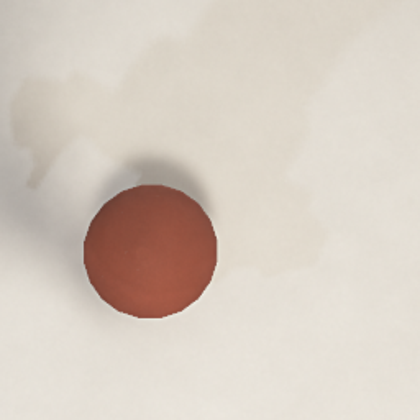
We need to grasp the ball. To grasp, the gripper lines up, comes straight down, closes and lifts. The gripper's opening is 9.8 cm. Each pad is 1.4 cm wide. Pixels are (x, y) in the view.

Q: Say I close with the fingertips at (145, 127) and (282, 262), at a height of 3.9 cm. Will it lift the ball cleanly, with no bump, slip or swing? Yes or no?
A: No
